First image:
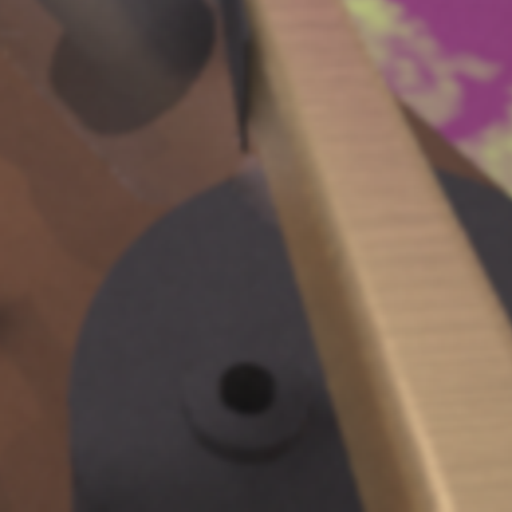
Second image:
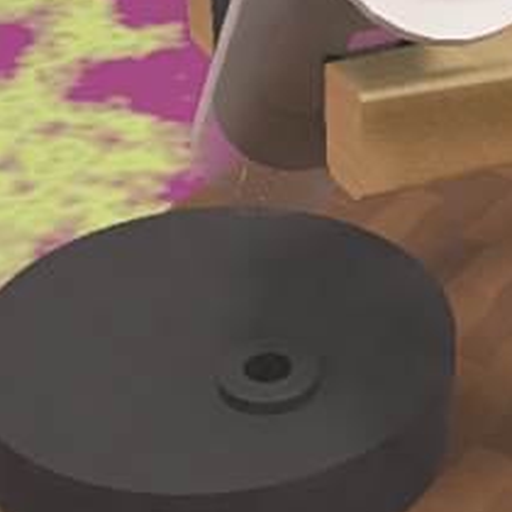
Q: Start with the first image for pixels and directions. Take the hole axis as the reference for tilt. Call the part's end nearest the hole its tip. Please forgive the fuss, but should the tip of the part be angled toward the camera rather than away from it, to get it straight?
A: Yes

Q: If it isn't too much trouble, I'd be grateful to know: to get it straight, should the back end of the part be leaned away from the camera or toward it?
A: Away

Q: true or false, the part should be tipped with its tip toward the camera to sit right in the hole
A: true

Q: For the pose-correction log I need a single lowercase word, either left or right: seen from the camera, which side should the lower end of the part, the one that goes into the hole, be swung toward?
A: left

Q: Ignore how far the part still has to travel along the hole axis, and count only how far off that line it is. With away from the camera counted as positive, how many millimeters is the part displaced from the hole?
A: 1.3 mm

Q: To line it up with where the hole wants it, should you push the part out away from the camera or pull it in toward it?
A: Pull in

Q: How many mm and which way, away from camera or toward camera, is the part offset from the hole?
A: 1.3 mm away from the camera.

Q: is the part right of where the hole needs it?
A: yes

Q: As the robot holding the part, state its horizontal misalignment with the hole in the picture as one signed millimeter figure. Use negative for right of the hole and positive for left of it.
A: -3.6 mm

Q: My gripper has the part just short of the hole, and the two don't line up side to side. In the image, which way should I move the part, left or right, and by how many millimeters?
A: Left, 3.6 mm
